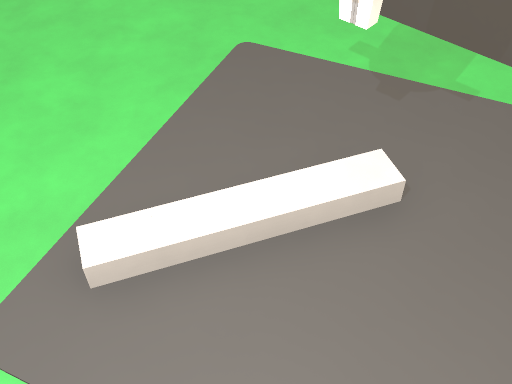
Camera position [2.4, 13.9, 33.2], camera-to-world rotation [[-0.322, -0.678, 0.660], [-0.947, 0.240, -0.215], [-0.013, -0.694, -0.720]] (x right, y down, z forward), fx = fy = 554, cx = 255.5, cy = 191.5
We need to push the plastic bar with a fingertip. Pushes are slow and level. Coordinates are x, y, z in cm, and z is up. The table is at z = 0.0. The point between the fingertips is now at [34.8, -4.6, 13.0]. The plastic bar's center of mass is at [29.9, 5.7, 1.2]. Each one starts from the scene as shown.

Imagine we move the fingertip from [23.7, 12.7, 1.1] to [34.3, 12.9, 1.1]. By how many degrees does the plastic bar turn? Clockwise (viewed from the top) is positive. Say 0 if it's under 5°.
31

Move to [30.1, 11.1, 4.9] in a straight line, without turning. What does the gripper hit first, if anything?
Nothing

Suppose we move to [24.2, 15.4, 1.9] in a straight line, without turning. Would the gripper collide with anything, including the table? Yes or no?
No
